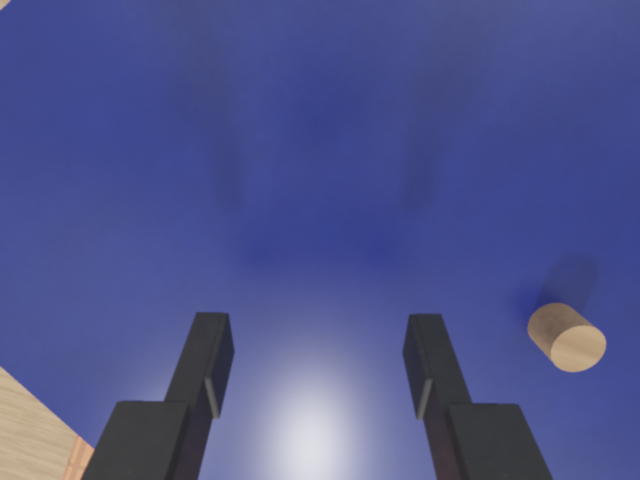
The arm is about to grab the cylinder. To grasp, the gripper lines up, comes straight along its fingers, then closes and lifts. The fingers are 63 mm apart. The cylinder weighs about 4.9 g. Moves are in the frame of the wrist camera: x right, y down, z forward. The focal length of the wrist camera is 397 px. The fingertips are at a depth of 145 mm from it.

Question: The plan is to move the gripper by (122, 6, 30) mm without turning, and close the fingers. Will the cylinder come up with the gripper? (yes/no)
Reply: yes

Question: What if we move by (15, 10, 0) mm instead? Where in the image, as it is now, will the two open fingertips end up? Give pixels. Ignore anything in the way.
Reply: (274, 358) and (447, 360)
